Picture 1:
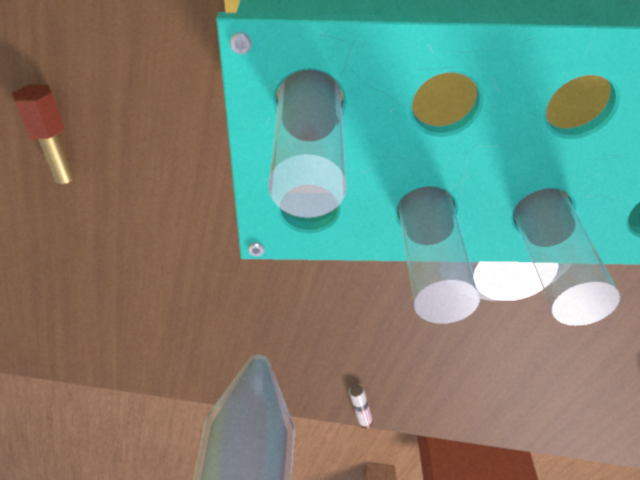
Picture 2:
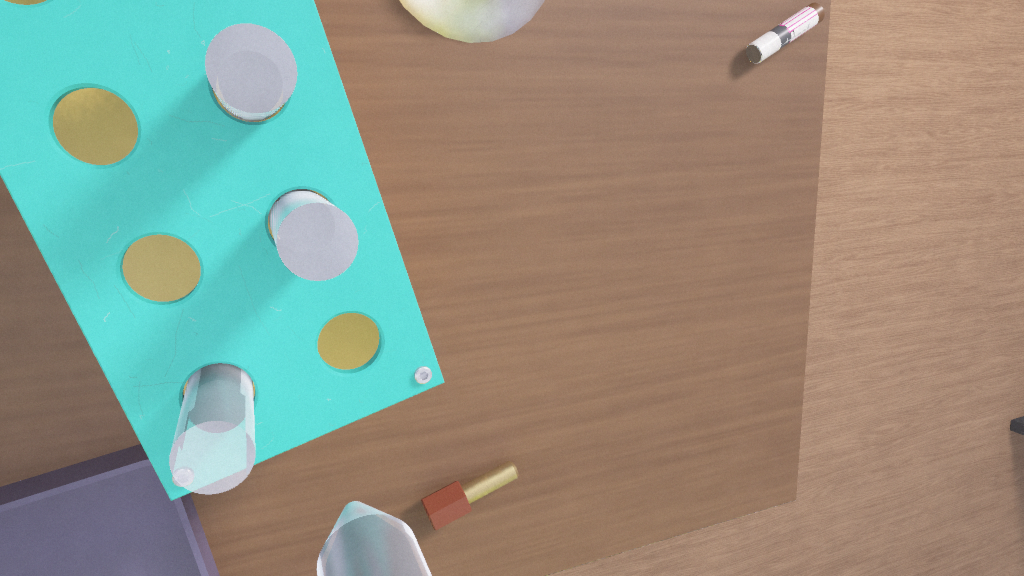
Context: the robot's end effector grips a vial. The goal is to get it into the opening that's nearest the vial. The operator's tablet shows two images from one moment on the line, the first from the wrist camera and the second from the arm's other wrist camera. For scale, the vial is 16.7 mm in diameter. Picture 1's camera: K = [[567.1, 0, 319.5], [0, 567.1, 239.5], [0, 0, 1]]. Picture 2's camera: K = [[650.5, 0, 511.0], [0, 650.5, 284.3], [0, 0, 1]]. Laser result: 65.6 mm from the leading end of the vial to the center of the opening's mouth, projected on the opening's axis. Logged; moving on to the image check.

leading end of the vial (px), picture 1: x=259, y=360
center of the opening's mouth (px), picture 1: x=308, y=209
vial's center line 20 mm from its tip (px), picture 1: x=246, y=453
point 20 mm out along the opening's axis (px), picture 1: x=307, y=254
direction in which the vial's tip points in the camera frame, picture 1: [0.03, -0.66, 0.75]
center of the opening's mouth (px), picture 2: x=350, y=344
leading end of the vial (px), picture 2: x=354, y=511
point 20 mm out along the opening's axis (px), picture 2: x=362, y=366
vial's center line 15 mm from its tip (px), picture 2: x=368, y=559
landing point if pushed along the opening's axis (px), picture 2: x=318, y=391
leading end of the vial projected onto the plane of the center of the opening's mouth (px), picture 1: x=277, y=175
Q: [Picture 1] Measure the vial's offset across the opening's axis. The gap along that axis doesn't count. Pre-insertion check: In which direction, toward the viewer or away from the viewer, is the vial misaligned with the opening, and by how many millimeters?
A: Toward the viewer, 12.2 mm
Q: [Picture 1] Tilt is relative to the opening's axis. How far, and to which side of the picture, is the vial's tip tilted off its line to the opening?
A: 1.9° to the right
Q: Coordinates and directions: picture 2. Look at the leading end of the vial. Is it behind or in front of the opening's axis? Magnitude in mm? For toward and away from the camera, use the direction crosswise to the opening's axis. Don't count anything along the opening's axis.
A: behind, 9.3 mm
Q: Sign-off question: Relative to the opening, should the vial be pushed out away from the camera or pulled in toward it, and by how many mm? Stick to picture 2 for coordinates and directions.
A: In toward the camera, 9.3 mm
